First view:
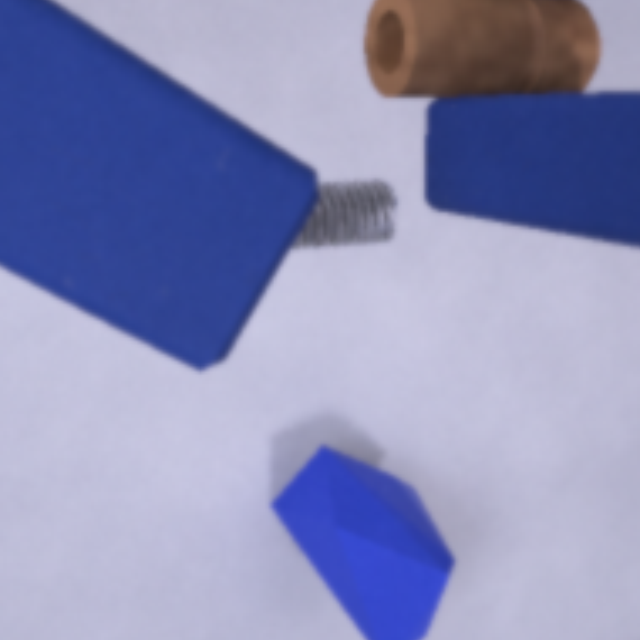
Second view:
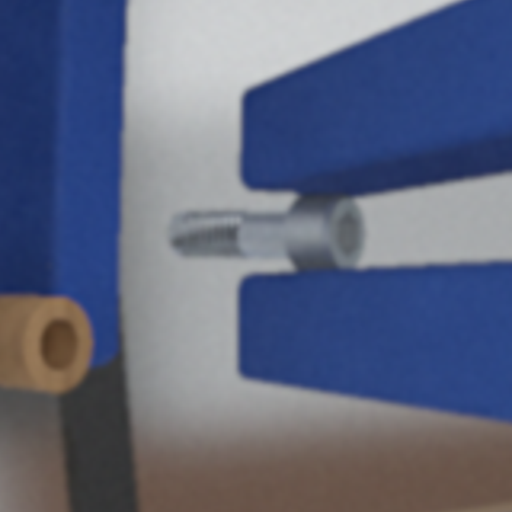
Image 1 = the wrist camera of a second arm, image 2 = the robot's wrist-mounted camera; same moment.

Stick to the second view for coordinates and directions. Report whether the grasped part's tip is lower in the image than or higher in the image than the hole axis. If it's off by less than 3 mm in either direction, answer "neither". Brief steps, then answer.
Tip at [181, 234], hole at [59, 344]
Gap along the axis ≈ 6.8 mm
Pushed straight in, it lands at [141, 235]
Its miss has a component of 110.9 px up in the image
Scale that way ≈ 8.06 px/mm
Offset = 110.9 / 8.06 = 13.8 mm
Answer: higher
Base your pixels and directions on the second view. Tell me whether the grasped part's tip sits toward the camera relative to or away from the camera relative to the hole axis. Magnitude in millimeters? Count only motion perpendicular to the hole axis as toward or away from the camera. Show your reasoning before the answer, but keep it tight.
The second view: tip at [181, 234], hole at [59, 344]
The first view: tip at [384, 211], hole at [389, 42]
Let g be the gap along the axis, d the offset away from the second view's camera, and s the offset downward in the second view
s ≈ -13.8 mm
In the second view it looks 14.4 mm out along the axis: 0.69 g + 0.72 d + 0.05 s = 14.4
In the first view it looks 15.3 mm across the axis (down is positive): 1.0 d - 0.07 s = 15.3
Solving: g = 6.9 mm, d = 14.3 mm
Answer: away, 14.3 mm
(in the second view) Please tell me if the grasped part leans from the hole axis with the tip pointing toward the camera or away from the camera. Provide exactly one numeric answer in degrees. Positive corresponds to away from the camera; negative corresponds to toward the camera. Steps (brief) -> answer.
If it were straight, the grasped part would be seen about 50° from end-on
It's seen about 51° from end-on
Its back end leans 51 - 50 = 1° away from the camera, so its tip points toward the camera
Answer: -1
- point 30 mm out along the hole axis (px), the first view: [101, 36]
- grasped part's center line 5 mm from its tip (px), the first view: [334, 214]
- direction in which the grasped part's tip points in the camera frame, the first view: [0.87, -0.04, 0.48]
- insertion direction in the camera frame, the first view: [0.87, -0.02, 0.50]
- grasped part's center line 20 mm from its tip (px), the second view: [317, 234]
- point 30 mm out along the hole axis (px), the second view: [261, 357]
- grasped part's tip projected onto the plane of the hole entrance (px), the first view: [448, 208]
